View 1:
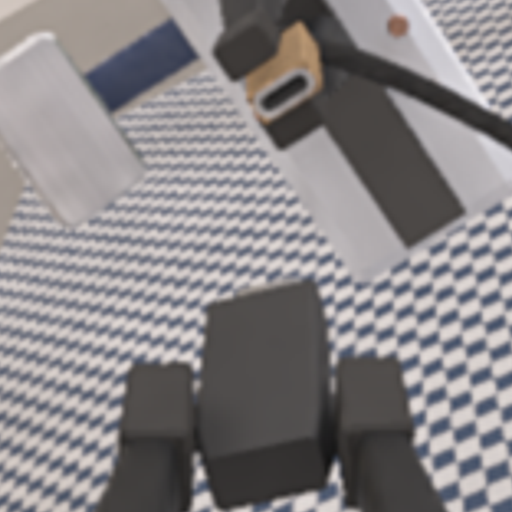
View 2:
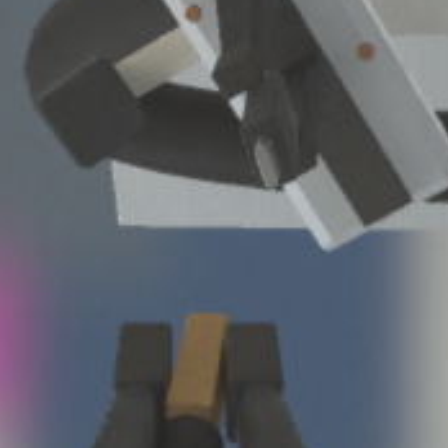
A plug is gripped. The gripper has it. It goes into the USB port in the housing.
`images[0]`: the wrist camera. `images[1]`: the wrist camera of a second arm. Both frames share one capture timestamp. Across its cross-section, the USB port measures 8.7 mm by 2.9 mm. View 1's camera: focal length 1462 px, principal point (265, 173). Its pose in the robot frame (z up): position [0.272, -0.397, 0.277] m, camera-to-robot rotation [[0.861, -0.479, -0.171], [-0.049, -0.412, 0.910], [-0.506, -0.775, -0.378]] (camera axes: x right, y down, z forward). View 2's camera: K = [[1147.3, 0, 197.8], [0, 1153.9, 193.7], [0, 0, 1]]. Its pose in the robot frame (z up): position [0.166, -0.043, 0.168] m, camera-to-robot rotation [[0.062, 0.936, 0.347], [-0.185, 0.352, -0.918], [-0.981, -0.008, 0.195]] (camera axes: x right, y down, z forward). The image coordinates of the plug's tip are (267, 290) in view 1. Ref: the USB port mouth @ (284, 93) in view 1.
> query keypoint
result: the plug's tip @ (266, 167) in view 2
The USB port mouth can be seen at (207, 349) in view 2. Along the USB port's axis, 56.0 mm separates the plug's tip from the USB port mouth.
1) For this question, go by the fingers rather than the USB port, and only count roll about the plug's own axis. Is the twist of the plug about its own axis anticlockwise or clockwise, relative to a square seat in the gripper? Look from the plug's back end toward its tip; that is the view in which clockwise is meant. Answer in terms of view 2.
anticlockwise
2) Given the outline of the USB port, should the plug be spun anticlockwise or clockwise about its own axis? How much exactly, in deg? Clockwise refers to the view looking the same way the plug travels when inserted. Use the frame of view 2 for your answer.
19° anticlockwise
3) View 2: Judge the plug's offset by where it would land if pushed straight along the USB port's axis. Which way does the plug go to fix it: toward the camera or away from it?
Away from the camera, 7.9 mm.
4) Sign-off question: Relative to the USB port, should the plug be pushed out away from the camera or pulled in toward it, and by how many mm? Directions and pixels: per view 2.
Out away from the camera, 7.9 mm
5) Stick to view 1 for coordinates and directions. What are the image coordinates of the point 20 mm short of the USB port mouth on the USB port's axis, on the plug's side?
(286, 133)
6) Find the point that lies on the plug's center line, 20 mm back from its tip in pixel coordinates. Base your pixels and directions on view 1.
(266, 366)
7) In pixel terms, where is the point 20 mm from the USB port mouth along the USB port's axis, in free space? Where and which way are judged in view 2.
(219, 287)
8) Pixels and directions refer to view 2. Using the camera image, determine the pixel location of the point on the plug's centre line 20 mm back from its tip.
(270, 132)
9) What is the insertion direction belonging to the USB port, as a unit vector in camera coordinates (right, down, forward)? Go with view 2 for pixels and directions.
[-0.10, 0.35, -0.93]
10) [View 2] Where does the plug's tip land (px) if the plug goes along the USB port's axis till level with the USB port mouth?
(247, 303)
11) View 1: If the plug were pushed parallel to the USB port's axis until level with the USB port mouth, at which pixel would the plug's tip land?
(265, 144)
